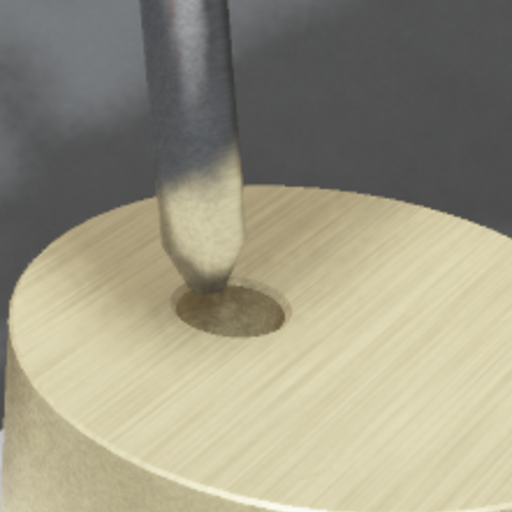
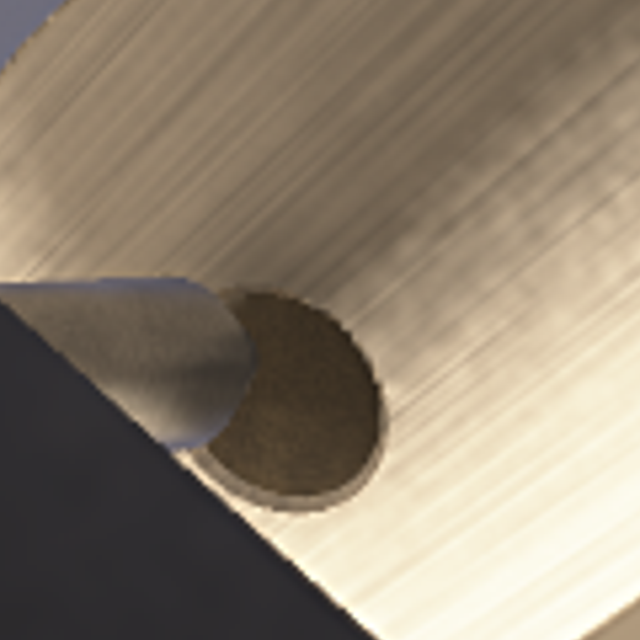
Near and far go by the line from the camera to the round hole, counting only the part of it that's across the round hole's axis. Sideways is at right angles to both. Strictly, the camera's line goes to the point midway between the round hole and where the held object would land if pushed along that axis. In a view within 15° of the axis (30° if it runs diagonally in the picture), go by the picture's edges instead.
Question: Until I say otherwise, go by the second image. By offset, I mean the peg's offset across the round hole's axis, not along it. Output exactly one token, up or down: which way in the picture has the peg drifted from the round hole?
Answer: up

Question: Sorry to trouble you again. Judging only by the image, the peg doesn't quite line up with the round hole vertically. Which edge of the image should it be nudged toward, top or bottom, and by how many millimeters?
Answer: Bottom, 3.2 mm

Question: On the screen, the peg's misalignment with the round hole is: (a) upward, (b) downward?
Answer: (a) upward

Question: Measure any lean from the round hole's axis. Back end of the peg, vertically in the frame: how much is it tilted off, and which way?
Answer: 16°, up

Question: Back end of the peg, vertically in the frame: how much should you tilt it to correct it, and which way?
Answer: 16°, down

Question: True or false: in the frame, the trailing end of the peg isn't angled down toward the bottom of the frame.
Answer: True
